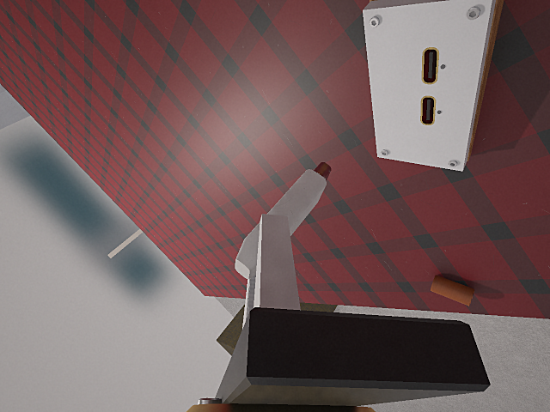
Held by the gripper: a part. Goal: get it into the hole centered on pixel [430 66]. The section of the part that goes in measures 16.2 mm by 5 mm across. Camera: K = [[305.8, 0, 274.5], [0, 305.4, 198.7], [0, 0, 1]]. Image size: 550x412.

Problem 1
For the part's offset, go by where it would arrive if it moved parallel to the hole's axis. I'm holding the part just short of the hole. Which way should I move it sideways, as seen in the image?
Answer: Right.
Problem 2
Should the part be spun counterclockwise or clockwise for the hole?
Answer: Counterclockwise
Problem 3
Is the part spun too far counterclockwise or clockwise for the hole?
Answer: Clockwise
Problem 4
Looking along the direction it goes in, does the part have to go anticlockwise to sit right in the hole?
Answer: Yes
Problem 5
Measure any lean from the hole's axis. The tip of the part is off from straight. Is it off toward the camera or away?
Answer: away
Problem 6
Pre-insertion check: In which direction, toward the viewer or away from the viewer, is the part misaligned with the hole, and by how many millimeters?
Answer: Away from the viewer, 8 mm
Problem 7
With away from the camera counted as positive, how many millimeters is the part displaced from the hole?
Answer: 8 mm
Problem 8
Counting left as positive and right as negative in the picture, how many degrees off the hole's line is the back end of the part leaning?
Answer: 4.8°
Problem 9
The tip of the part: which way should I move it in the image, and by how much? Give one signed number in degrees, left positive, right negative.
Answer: 4.8°
